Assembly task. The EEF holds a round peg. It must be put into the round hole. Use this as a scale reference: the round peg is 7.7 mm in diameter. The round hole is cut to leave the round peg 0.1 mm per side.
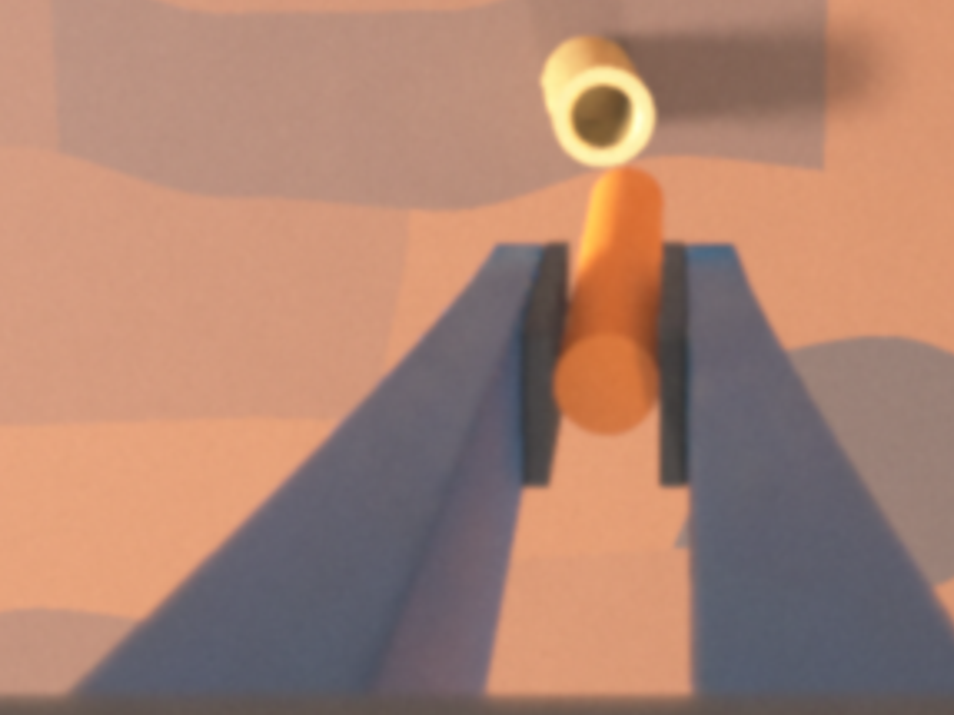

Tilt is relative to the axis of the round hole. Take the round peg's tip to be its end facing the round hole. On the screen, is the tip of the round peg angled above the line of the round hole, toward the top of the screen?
No
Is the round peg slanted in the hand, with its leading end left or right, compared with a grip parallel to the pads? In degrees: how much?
0.0°
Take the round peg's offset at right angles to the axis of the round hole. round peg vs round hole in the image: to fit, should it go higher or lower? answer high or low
high
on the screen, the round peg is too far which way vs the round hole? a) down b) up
a
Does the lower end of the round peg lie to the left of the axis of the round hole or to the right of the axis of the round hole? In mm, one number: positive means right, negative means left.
0.6
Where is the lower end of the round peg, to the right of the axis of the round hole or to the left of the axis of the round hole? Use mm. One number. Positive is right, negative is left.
0.6
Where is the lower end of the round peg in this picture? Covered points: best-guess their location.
[628, 202]
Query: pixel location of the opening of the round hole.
[603, 117]
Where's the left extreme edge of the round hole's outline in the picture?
[570, 117]
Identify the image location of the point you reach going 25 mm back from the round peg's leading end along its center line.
[622, 249]
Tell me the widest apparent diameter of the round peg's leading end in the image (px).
72
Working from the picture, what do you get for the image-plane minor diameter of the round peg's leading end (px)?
70
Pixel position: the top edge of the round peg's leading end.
[627, 166]
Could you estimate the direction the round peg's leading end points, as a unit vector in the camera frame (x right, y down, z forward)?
[0.00, -0.14, 0.99]
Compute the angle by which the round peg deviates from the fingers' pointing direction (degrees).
0.0
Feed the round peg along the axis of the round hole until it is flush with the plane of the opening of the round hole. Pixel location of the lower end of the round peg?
[608, 151]
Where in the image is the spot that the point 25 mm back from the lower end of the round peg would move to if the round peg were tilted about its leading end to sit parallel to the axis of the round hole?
[650, 261]
